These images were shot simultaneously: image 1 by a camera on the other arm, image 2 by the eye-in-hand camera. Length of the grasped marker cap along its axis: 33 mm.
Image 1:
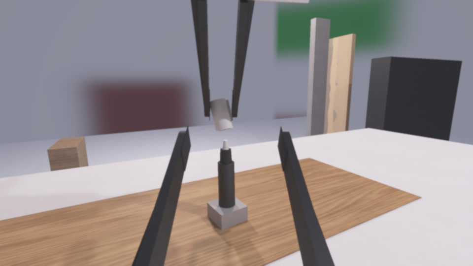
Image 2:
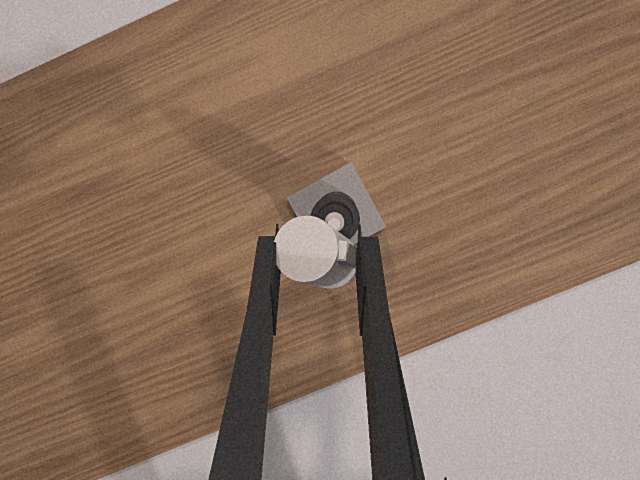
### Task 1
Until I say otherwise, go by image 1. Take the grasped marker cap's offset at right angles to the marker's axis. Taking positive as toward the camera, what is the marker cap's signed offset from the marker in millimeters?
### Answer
+11 mm
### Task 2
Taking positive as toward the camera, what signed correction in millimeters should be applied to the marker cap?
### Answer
-11 mm
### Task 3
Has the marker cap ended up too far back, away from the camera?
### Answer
No
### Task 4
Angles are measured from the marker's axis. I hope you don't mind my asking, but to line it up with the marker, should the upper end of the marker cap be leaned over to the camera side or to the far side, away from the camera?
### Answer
Camera side
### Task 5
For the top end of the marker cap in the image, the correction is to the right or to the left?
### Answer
right
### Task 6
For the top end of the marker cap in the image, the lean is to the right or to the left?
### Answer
left
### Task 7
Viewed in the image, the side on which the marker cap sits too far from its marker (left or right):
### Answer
Left
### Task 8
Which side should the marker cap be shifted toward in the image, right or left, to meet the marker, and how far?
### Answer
Right, 1 mm
